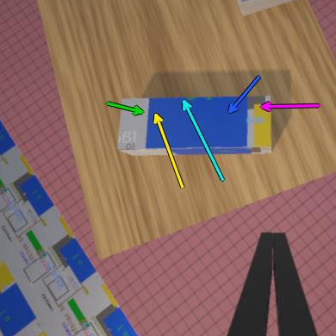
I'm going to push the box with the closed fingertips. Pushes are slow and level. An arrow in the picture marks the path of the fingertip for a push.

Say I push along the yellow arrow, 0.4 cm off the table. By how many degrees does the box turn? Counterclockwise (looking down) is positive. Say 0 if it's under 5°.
-32
